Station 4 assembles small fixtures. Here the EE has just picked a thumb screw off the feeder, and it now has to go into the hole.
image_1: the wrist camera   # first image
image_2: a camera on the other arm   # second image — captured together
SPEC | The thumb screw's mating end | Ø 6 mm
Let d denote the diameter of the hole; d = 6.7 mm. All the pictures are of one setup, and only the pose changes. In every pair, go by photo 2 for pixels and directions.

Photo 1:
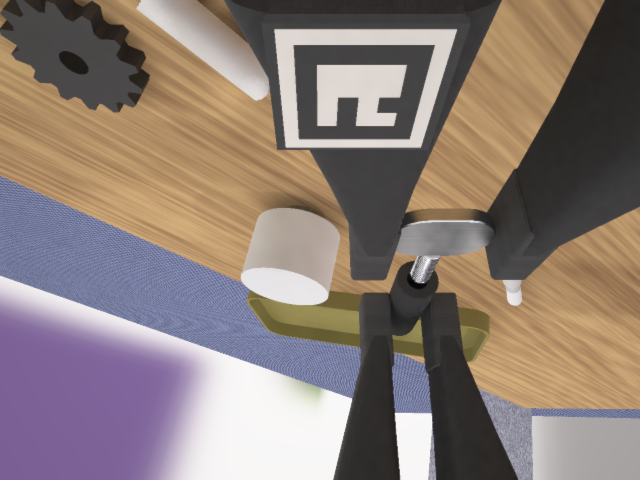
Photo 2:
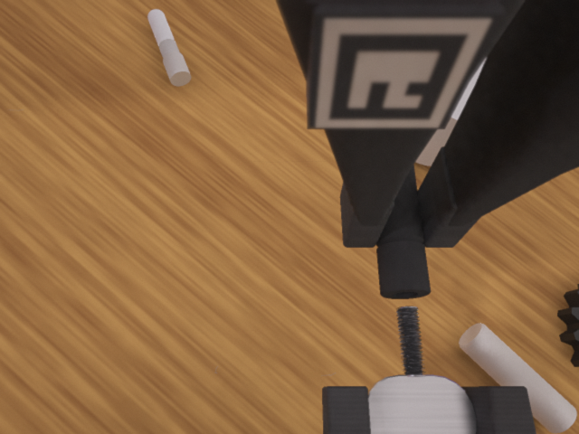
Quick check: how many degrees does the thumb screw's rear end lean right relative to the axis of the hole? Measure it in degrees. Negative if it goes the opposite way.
0.0
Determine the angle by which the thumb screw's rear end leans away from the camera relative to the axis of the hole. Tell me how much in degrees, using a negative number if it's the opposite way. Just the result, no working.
0.0
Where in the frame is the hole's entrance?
(405, 294)
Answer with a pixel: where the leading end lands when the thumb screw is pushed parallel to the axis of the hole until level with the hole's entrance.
(405, 294)

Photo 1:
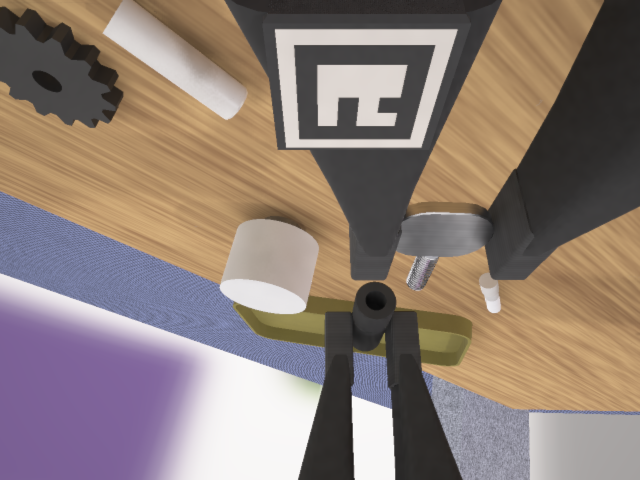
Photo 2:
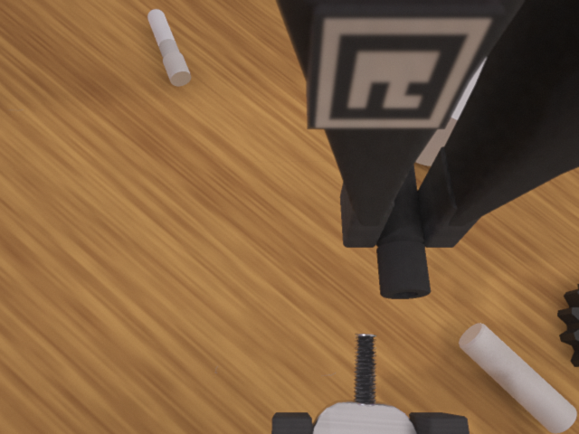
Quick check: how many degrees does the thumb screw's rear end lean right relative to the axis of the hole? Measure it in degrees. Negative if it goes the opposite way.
-5.2
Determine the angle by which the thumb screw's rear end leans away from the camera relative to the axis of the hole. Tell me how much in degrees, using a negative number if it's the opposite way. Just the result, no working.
7.2
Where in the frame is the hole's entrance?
(405, 294)
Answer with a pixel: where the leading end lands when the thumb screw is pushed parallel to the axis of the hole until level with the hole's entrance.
(363, 296)

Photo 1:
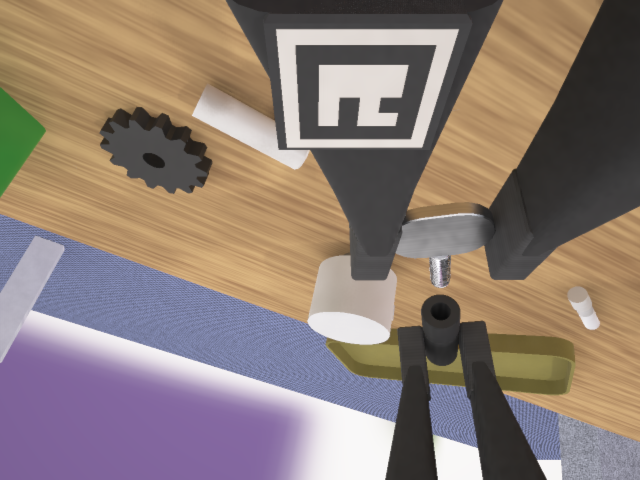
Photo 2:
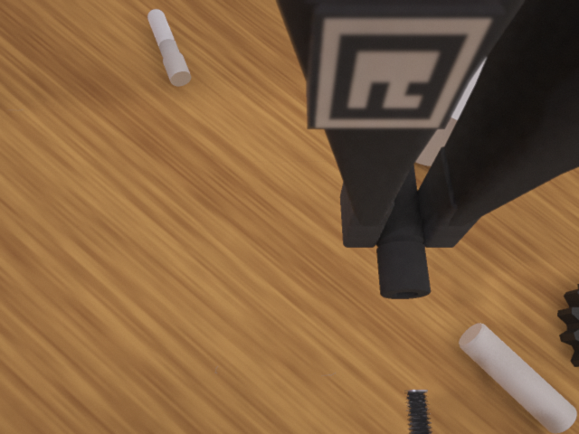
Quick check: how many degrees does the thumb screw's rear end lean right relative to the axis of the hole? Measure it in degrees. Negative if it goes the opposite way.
0.0
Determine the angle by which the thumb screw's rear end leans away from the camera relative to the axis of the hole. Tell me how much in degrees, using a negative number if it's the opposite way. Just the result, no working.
0.0
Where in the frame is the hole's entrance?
(405, 294)
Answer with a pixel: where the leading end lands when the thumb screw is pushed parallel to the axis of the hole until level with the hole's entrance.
(405, 294)

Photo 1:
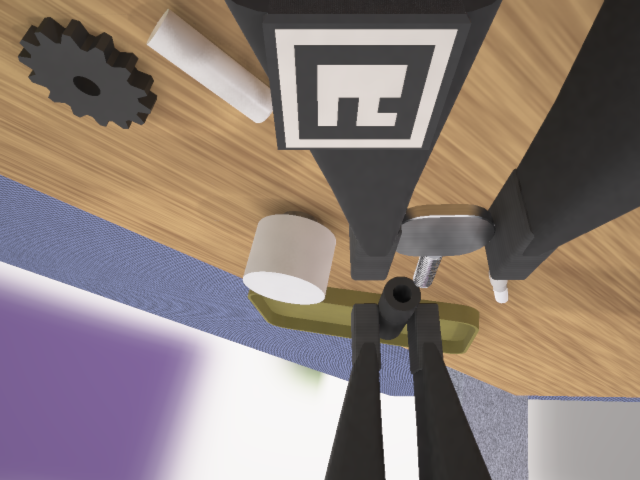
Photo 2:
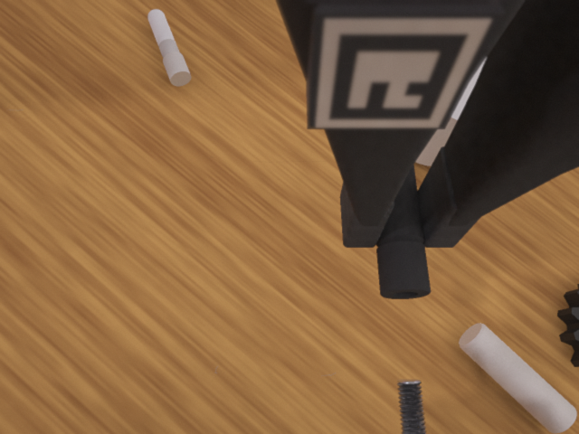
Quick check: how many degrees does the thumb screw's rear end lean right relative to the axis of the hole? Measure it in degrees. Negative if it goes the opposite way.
-0.5
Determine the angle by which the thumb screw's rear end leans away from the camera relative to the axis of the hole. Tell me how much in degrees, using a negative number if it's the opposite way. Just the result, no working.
7.0
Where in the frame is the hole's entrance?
(405, 294)
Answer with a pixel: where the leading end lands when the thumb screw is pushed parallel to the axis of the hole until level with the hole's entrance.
(399, 292)
